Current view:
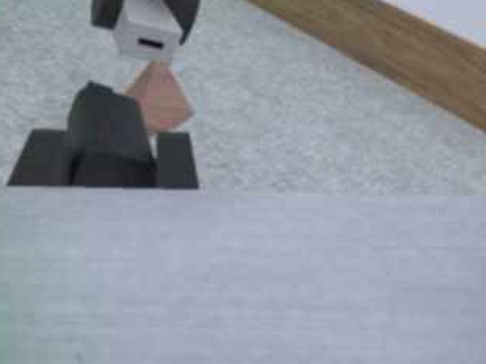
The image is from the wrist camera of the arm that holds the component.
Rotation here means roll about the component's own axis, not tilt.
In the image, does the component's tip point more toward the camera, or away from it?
away
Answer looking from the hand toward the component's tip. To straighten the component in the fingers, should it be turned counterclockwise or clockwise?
counterclockwise
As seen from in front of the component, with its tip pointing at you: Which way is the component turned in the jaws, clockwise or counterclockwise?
counterclockwise
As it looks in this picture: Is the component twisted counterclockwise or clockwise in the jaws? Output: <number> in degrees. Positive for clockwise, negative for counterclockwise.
20
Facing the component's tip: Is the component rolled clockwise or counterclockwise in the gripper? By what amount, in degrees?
20 degrees counterclockwise
